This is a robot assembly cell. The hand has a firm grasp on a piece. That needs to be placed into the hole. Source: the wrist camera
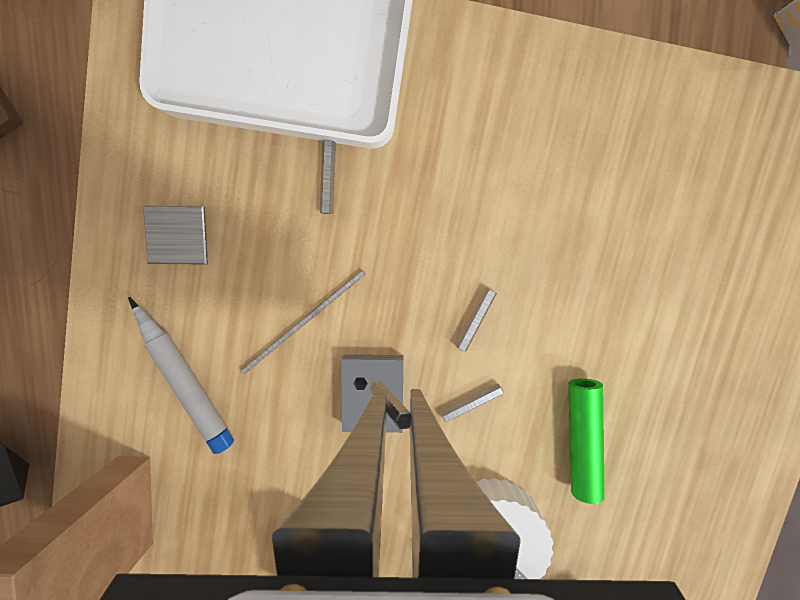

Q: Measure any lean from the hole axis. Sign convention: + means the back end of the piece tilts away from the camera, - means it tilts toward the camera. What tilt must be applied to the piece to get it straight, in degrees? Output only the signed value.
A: +5.8

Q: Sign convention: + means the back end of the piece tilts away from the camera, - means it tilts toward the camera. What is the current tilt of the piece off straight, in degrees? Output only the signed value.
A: -5.8

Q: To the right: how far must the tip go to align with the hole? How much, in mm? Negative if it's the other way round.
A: -7

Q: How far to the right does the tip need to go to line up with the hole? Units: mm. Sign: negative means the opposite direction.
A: -7

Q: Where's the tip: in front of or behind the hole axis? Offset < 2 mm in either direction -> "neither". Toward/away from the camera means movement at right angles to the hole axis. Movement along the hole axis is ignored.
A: In front

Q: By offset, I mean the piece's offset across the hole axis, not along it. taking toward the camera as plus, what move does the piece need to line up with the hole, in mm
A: -14 mm

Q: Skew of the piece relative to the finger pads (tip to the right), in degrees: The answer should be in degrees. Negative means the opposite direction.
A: -18.7

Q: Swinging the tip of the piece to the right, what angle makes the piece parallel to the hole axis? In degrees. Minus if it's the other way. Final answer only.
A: 17.9

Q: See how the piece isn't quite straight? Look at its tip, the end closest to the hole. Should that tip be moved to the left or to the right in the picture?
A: Right
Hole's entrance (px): (360, 383)
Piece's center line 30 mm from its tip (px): (401, 417)
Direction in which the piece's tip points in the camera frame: [-0.32, -0.11, 0.94]
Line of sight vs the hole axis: 20.6°
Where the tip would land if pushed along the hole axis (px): (381, 359)
